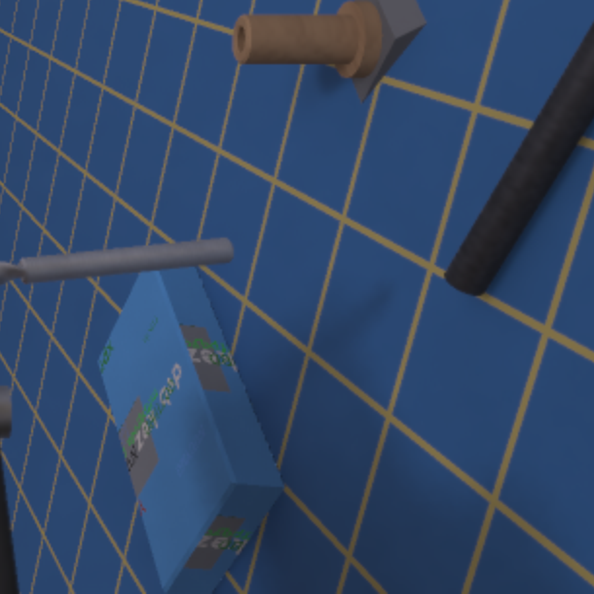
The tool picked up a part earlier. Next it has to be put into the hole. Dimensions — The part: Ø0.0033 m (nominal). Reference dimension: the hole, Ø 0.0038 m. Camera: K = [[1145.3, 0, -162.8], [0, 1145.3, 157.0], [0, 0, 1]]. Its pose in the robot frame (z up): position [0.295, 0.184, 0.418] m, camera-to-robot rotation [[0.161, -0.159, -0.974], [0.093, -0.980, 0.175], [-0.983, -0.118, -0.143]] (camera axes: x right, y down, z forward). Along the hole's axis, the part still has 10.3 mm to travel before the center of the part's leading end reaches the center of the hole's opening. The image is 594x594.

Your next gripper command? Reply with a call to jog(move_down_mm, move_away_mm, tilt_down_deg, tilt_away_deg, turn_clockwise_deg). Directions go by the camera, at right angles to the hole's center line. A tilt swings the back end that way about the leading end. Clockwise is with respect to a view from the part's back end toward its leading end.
jog(-28.9, 26.1, -5, 7, 0)
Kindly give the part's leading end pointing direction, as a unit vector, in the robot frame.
[0.06, 0.20, -0.98]
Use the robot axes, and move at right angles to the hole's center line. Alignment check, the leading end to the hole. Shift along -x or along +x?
-x
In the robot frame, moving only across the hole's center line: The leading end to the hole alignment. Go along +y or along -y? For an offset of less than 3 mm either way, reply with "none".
+y
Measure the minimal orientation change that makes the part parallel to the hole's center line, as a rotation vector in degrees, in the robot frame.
[-6, -6, -2]
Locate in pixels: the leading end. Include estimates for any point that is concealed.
[229, 250]
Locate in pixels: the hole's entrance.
[239, 39]
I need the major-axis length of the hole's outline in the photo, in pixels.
25
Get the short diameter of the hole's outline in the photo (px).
9
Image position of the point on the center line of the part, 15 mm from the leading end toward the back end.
[115, 261]
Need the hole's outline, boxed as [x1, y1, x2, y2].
[235, 26, 244, 52]
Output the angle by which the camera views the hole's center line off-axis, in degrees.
71
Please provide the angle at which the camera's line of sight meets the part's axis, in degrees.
65
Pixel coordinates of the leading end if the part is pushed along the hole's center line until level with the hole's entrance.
[310, 250]
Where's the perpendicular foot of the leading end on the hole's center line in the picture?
[170, 39]
